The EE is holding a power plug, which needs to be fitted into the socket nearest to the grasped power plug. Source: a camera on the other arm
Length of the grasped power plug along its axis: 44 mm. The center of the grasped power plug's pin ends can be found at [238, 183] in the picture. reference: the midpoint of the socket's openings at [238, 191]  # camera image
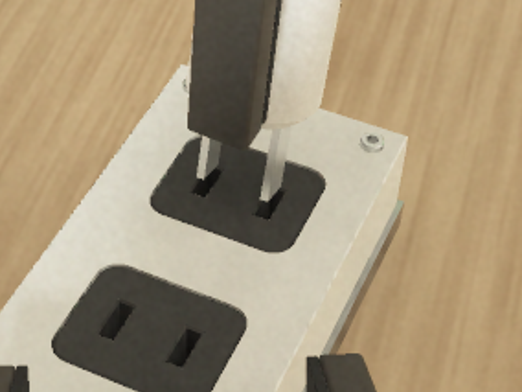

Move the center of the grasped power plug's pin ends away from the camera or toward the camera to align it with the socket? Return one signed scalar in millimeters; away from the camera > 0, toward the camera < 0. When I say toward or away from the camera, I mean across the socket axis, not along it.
0
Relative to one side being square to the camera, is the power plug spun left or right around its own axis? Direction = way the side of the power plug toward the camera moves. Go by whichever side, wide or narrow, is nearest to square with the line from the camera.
left
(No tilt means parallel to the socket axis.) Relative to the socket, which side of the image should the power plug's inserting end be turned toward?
Right
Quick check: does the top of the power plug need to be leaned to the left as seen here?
Yes.
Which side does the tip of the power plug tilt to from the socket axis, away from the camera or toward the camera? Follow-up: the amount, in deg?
toward, 16 deg
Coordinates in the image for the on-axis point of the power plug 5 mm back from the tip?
[242, 160]
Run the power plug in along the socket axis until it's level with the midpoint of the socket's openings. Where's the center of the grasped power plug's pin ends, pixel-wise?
[238, 191]
